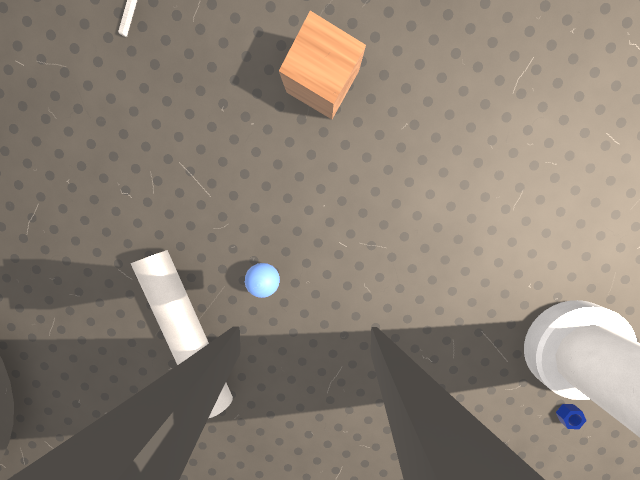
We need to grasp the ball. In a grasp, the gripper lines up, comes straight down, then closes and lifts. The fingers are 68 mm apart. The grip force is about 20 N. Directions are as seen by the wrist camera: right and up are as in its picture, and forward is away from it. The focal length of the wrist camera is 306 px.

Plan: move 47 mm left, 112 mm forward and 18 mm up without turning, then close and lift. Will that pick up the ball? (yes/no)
yes
